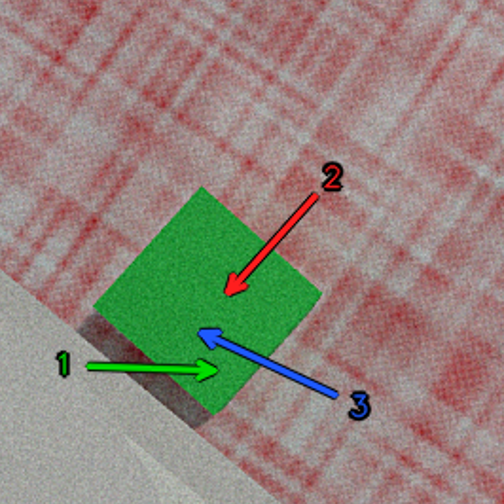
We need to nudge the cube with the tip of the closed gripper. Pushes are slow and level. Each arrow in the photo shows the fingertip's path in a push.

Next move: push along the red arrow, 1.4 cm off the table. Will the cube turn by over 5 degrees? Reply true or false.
false
